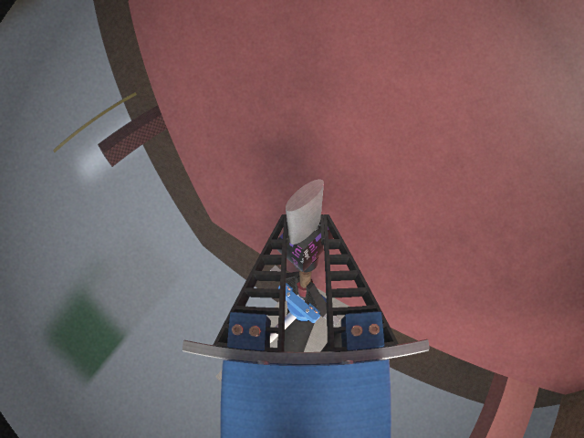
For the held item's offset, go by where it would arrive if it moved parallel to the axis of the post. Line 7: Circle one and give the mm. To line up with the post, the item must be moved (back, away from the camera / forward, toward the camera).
Back, away from the camera, 2.4 mm
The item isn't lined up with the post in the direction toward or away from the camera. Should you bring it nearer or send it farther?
Farther
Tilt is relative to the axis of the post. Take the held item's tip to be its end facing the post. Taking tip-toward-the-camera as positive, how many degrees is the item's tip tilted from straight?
4 degrees
